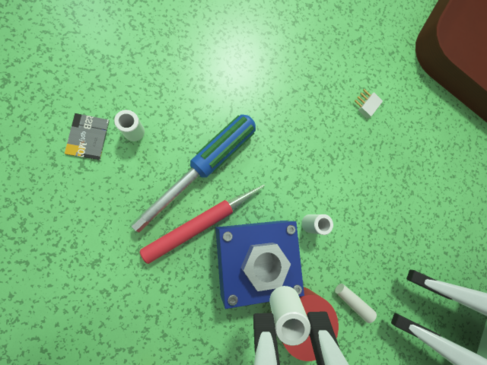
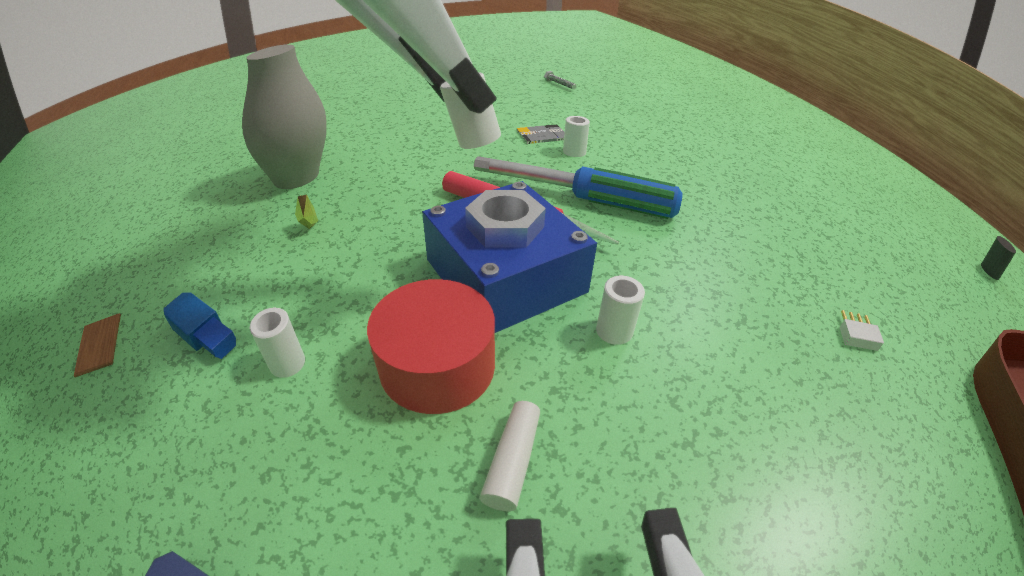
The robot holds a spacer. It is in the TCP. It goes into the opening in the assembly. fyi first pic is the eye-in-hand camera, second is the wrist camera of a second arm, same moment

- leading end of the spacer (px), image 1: [284, 300]
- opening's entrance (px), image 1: [267, 267]
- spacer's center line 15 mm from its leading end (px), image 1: [289, 317]
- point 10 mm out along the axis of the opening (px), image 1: [272, 270]
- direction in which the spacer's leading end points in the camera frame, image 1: [0.00, -0.09, 1.00]
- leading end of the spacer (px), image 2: [480, 139]
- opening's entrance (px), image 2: [505, 207]
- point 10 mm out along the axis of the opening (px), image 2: [505, 187]
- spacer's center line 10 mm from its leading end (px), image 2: [472, 114]
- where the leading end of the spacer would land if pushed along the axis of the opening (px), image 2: [481, 213]
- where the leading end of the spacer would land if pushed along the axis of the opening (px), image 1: [267, 283]
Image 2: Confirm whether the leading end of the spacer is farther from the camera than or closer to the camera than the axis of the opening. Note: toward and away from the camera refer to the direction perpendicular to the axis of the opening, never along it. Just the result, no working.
closer
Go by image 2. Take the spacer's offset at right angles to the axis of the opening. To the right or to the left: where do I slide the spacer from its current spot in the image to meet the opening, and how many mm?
To the right, 10 mm
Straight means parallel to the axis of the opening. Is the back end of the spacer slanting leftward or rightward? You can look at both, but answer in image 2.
It slants leftward.
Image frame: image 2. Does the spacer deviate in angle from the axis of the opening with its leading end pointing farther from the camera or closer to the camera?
closer
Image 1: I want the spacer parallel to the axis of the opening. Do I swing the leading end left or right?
left
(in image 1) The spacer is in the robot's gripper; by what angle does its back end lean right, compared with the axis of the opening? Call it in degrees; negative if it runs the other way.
-11
